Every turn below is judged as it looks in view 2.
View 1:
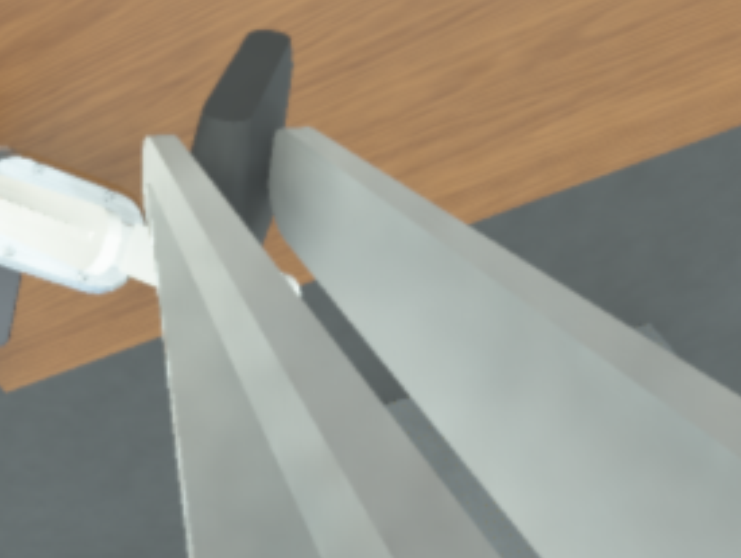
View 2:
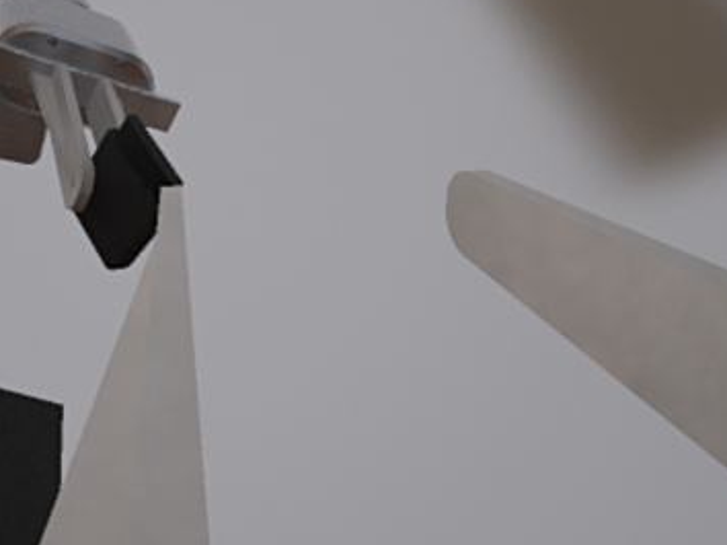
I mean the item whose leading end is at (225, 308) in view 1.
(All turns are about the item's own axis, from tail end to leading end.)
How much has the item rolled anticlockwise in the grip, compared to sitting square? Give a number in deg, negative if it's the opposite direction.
28
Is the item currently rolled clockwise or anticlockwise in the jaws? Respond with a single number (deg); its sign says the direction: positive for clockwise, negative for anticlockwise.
-28
